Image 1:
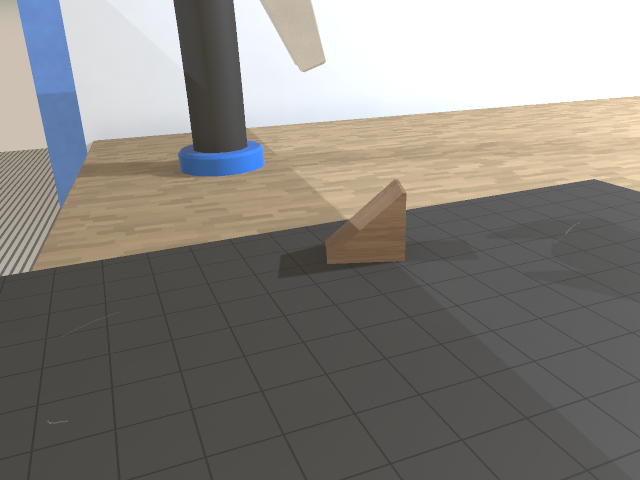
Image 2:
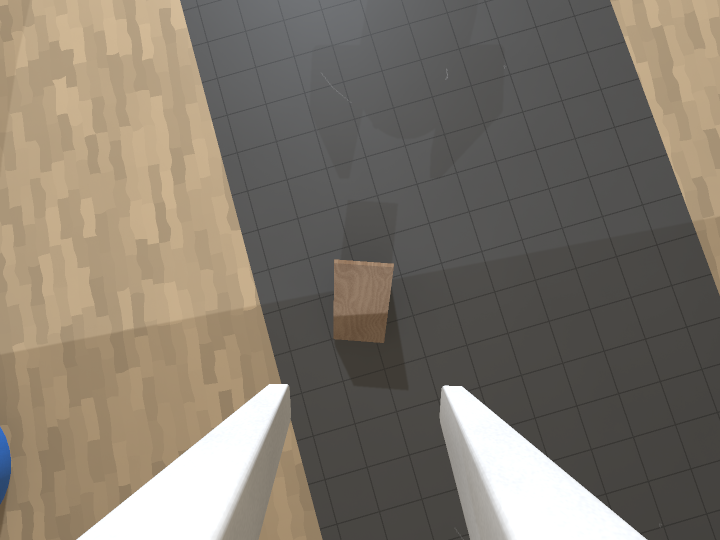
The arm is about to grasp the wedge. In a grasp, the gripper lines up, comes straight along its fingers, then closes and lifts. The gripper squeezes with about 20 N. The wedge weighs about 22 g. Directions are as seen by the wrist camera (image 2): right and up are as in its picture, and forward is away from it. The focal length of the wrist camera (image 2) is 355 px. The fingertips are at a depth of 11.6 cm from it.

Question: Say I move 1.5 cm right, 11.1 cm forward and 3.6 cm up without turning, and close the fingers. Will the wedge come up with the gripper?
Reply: No

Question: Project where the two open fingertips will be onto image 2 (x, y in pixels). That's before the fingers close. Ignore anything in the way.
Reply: [348, 280] and [424, 280]

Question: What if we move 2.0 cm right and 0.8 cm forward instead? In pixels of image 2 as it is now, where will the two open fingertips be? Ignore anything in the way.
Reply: [352, 392] and [493, 393]

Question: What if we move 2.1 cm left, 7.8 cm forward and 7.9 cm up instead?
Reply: [279, 204] and [368, 204]
